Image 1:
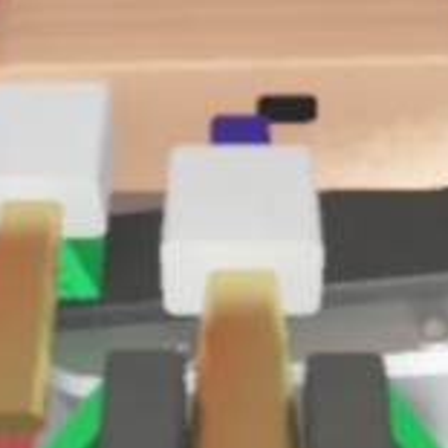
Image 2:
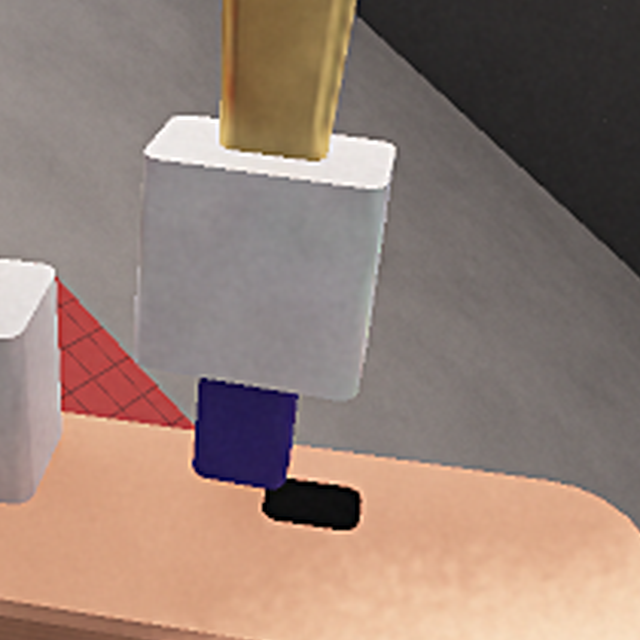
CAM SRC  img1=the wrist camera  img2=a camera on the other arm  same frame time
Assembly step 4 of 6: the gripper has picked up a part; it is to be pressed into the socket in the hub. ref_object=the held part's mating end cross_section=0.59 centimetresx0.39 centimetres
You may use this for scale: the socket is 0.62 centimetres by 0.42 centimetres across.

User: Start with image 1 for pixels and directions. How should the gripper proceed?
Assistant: Swing the part's back end 8° farther from the camera, pivoting on its leading end. Shift the part 5 mm right. Then guide it straight in.
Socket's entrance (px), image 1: [286, 109]
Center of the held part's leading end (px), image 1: [240, 128]
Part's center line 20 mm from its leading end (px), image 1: [241, 269]
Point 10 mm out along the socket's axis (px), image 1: [289, 181]
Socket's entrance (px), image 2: [312, 503]
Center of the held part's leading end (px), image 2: [241, 467]
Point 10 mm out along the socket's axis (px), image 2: [325, 377]
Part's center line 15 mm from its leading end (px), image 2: [263, 250]
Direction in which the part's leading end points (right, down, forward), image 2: [-0.08, 0.91, 0.41]
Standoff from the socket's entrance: 2 mm
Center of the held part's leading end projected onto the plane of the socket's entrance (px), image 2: [239, 496]
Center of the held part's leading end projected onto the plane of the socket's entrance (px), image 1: [240, 112]
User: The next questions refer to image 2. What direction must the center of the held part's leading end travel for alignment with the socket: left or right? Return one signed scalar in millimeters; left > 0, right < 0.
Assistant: -5
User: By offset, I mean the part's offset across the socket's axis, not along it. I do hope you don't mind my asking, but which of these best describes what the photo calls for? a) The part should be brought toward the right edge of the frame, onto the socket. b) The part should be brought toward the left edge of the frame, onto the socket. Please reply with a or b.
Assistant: a
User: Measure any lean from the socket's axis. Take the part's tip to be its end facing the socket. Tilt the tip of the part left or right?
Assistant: Right
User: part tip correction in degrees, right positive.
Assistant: 2
